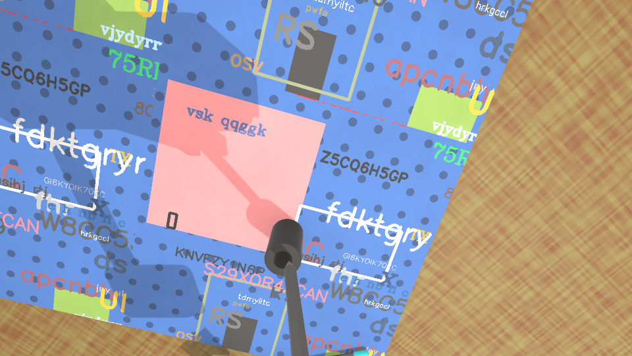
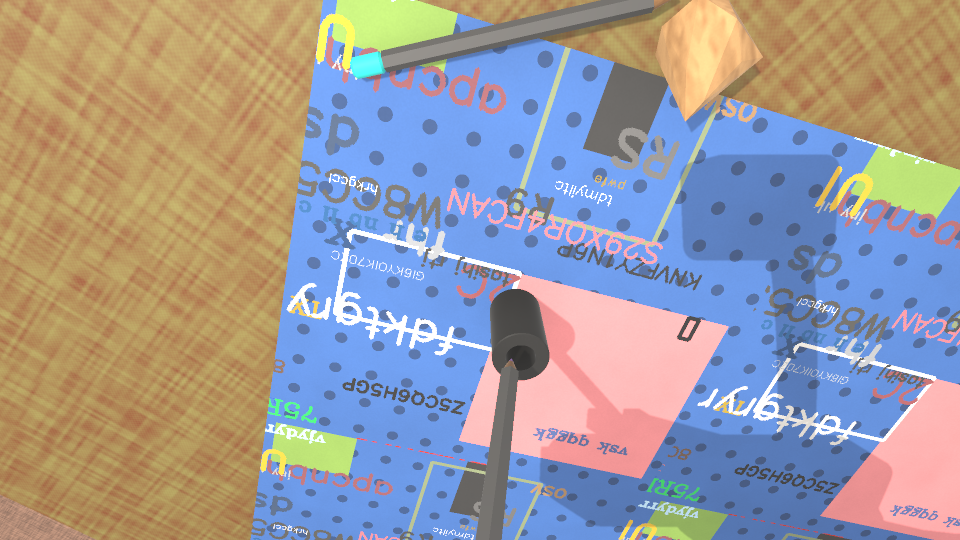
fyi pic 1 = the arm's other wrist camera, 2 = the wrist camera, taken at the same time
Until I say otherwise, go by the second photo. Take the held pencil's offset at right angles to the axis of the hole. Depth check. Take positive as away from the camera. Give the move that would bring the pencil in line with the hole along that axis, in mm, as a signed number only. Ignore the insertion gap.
+0.7
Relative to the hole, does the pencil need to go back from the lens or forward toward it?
Back from the lens, 0.7 mm.
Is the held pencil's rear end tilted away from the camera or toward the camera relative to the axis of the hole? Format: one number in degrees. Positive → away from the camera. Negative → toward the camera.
-1
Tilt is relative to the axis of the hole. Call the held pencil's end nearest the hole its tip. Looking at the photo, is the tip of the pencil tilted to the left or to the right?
To the right.
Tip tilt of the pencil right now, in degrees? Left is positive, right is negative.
-8°
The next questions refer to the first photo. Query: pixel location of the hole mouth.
[282, 260]
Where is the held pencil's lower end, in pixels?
[288, 261]
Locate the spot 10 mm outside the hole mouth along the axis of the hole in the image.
[281, 268]
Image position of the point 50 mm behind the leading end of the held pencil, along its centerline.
[295, 316]
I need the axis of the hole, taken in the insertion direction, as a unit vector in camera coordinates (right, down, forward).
[0.00, -0.29, 0.96]
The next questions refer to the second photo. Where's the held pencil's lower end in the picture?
[511, 359]
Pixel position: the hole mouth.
[520, 357]
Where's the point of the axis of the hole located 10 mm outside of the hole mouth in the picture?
[522, 373]
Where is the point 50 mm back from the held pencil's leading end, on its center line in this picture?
[499, 455]
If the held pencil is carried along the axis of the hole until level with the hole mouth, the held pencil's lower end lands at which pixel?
[511, 357]
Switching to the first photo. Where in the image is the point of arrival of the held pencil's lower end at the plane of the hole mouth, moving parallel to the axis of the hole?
[289, 260]
